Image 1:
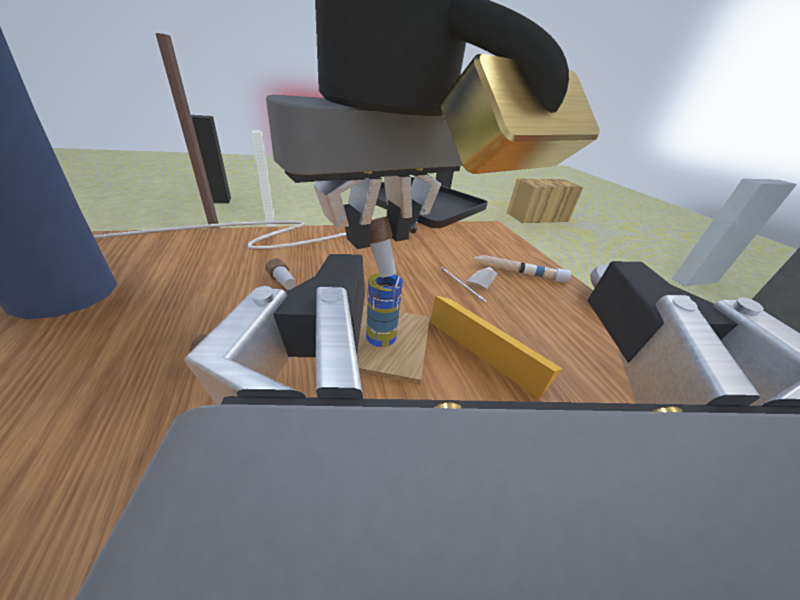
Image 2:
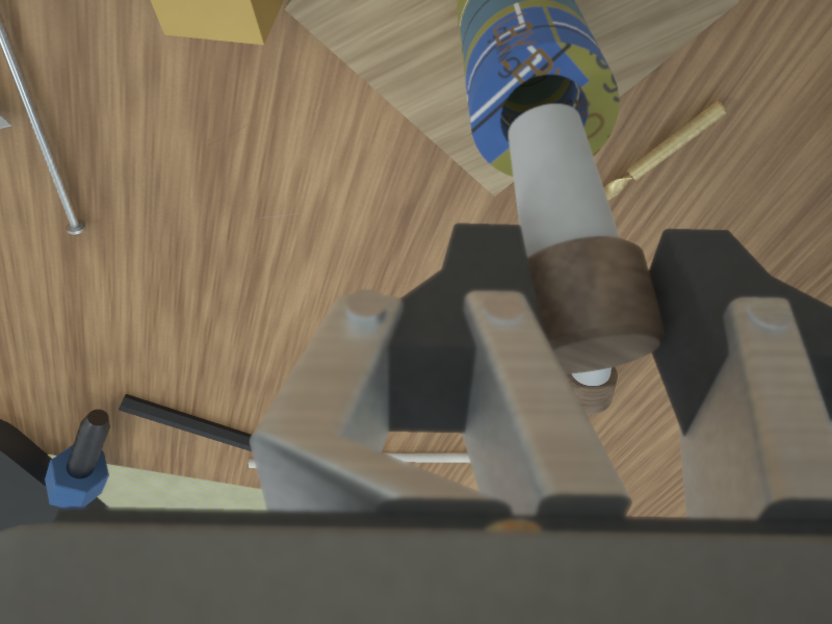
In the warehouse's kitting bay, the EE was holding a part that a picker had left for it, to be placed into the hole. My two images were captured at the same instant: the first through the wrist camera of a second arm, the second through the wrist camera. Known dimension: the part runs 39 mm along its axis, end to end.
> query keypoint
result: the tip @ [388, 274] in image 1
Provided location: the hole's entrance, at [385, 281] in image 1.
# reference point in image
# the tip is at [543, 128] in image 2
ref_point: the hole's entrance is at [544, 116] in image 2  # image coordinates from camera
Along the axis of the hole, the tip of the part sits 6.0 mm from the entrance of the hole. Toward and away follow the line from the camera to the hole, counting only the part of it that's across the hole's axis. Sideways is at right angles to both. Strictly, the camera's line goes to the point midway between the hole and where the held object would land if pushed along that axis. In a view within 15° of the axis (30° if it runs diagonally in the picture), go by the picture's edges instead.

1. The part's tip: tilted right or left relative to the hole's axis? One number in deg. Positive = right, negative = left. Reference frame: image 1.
19
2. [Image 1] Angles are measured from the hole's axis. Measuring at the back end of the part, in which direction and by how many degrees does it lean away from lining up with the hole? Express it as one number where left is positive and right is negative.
+19°
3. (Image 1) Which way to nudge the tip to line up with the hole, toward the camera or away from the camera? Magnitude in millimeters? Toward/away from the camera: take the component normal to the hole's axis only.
away, 0.3 mm
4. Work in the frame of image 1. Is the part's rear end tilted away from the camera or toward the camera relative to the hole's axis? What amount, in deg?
away, 17°
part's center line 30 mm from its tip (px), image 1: [376, 232]
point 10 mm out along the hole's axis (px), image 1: [386, 269]
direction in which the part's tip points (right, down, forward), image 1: [0.24, 0.92, 0.32]
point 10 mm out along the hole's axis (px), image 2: [553, 147]
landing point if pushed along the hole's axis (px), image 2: [538, 110]
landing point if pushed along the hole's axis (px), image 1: [387, 281]
